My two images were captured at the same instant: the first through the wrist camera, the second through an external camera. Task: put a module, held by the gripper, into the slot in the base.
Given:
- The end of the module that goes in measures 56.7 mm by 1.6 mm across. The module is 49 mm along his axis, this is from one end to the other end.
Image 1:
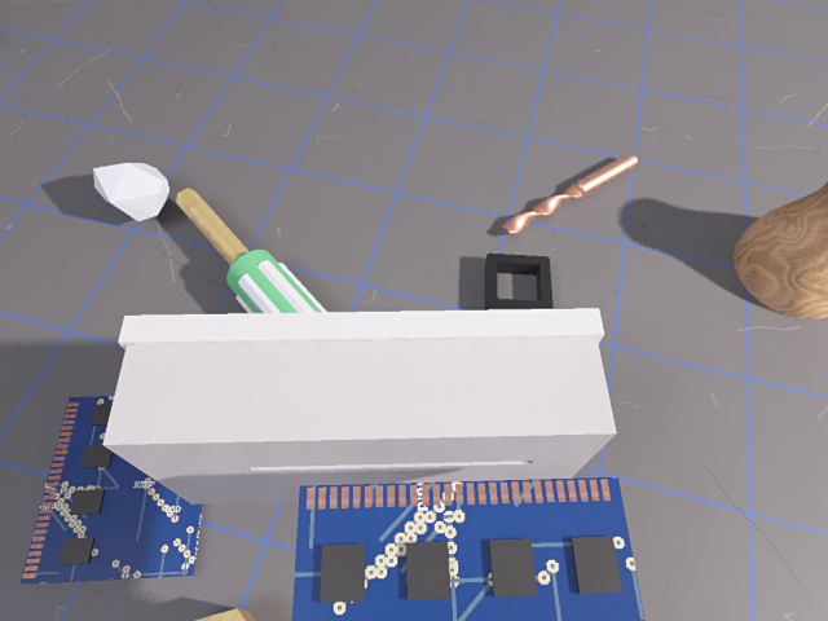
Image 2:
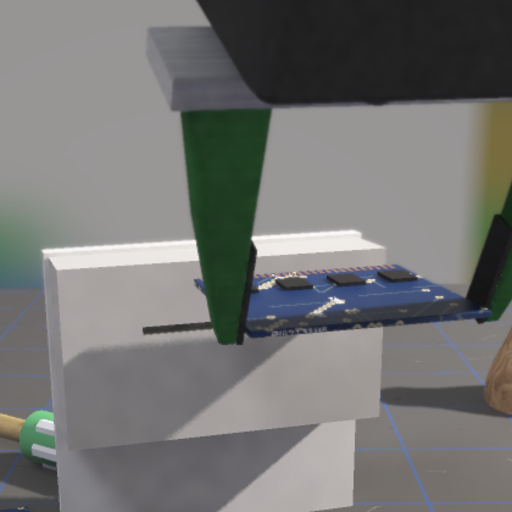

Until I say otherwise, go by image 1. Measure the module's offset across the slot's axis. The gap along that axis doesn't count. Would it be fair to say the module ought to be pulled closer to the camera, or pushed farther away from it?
pushed
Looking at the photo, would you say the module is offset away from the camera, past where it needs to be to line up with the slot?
No
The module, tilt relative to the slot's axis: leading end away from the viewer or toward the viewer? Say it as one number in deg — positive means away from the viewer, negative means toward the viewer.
-2.4
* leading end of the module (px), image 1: [460, 482]
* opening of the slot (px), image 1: [393, 465]
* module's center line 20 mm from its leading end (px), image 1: [468, 607]
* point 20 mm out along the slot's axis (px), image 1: [394, 572]
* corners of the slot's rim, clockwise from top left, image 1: [250, 467], [533, 460], [531, 463], [252, 470]
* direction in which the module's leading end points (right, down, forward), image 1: [-0.03, -0.89, 0.46]
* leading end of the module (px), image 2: [297, 274]
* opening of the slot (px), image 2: [246, 323]
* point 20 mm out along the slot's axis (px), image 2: [269, 341]
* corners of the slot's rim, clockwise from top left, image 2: [143, 327], [344, 310], [344, 319], [143, 336]
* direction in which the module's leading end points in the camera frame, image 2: [-0.25, -0.33, 0.91]
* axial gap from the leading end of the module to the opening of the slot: 0.7 cm
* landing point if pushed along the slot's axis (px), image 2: [288, 269]
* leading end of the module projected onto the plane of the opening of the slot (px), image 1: [457, 444]
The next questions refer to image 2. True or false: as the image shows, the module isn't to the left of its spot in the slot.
True
